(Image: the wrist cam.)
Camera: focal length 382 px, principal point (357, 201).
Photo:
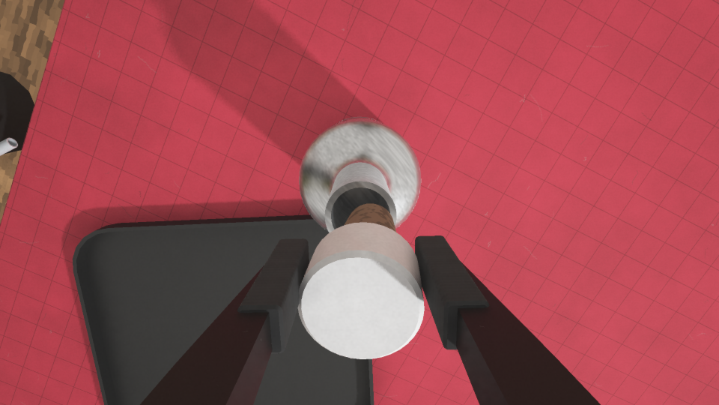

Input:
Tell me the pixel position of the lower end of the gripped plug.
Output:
(370, 225)

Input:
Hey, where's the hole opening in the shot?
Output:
(360, 216)

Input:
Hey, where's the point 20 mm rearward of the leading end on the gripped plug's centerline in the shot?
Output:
(366, 257)

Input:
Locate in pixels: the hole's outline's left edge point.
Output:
(331, 218)

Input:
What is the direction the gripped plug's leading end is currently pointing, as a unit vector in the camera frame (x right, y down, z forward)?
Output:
[0.08, -0.33, 0.94]

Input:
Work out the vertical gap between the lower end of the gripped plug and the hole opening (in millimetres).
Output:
4

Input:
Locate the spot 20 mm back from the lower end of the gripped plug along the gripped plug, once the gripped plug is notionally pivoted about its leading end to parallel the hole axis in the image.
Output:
(373, 249)

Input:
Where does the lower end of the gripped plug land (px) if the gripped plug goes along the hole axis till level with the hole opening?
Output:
(370, 221)

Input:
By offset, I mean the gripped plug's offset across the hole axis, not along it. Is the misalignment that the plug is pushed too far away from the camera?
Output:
Yes

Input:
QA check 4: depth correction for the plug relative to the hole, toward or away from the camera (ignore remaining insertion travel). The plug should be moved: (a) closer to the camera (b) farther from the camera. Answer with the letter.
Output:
a

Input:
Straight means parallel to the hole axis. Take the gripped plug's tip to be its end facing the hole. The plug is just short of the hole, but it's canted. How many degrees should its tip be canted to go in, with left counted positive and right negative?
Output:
+5°

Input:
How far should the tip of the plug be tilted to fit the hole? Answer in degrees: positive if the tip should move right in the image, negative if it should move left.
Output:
-5°

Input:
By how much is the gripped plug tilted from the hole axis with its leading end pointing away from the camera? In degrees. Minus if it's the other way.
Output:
-6

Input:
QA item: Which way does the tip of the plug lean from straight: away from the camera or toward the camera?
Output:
The tip leans 6° toward the camera.

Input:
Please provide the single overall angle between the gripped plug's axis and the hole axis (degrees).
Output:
7
